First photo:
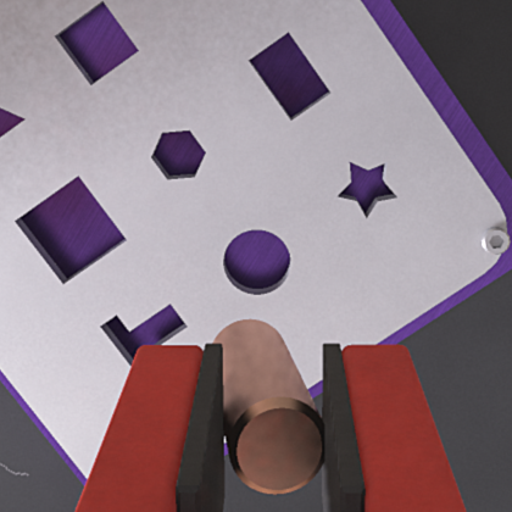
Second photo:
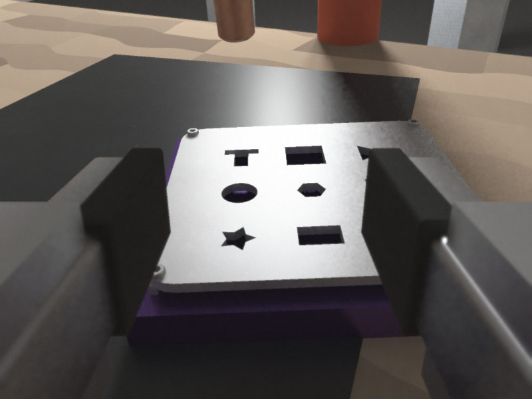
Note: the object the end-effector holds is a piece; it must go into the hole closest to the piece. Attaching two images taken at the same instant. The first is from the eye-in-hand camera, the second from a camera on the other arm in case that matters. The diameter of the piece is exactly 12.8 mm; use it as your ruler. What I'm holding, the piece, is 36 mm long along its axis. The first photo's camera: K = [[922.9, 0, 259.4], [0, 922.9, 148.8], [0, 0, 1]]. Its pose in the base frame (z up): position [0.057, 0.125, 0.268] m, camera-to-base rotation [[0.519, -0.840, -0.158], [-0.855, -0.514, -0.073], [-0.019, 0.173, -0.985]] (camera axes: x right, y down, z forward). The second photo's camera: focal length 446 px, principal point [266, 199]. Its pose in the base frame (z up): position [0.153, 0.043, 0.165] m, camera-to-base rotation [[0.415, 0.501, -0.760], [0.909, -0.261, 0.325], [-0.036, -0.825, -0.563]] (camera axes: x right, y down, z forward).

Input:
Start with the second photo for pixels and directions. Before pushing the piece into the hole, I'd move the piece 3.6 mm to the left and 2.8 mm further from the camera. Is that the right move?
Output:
No. Tilt the piece's back end 2° to the right and 9° further from the camera, pivoting on its tip. Then make that move, and guide it straight in.
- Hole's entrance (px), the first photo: [257, 262]
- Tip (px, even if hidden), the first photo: [247, 355]
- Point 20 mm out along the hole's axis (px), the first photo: [254, 289]
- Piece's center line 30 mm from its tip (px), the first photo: [273, 430]
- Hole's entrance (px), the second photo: [239, 192]
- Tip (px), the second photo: [236, 35]
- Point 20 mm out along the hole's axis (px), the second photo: [236, 151]
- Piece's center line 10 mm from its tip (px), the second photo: [233, 6]
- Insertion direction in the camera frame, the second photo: [0.04, 0.83, 0.56]
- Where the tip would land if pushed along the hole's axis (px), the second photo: [248, 195]
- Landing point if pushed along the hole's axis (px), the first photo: [256, 243]
